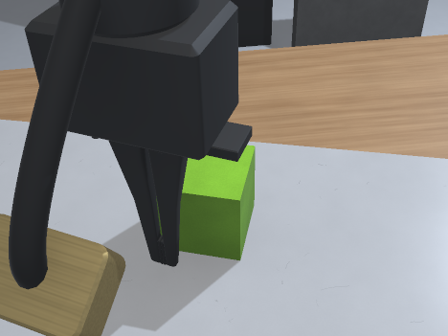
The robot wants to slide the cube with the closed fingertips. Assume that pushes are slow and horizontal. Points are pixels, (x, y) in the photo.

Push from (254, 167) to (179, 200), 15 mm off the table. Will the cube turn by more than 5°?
Yes
